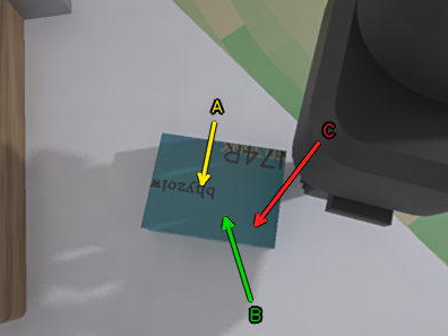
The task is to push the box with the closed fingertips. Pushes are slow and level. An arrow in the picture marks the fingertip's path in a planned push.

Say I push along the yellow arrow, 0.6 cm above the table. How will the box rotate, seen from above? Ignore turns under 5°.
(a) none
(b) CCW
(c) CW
b
